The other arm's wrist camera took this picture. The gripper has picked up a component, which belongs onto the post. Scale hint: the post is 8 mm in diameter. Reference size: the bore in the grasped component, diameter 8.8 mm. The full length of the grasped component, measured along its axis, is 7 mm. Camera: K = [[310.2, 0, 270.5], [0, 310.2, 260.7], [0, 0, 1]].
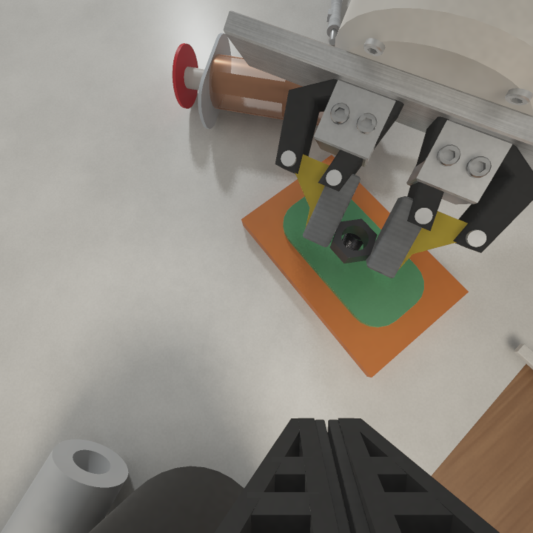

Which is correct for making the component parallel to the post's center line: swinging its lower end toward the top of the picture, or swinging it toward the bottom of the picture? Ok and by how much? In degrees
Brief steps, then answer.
Lower end at [350, 245]
10 mm back along its center line: [357, 234]
If it were straight, that would be at [357, 234]
The difference has a component of 0.0 px toward the top of the picture
At about 2.95 px/mm, that's 0.0 / 2.95 = 0.0 mm
Its top leans asin(0.0 / 10) = 0° that way
Answer: 0°

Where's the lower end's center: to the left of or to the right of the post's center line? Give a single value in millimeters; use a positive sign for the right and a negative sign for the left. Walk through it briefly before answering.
Lower end at [350, 245], post at [359, 229]
Gap along the axis ≈ 1.8 mm
Pushed straight on, it lands at [349, 246]
Its miss has a component of 11.7 px to the left
Scale that way ≈ 2.83 px/mm
Offset = 11.7 / 2.83 = 4.1 mm
Answer: -4.1

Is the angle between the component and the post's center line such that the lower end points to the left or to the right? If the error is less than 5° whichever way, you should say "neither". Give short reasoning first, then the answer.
Lower end at [350, 245]
10 mm back along its center line: [357, 234]
If it were straight, that would be at [357, 234]
The difference has a component of 0.4 px to the right
At about 3.18 px/mm, that's 0.4 / 3.18 = 0.1 mm
Its top leans asin(0.1 / 10) = 1° that way, so its lower end points to the left
Answer: neither

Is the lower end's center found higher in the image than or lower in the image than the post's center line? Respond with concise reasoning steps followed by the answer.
Lower end at [350, 245], post at [359, 229]
Gap along the axis ≈ 1.8 mm
Pushed straight on, it lands at [349, 246]
Its miss has a component of 17.0 px toward the bottom of the picture
Scale that way ≈ 2.63 px/mm
Offset = 17.0 / 2.63 = 6.5 mm
Answer: lower
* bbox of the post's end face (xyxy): [348, 219, 370, 239]
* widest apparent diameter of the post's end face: 22 px
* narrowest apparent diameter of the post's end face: 19 px
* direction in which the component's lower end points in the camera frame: [0.02, 0.29, 0.96]
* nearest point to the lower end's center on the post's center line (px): [360, 227]
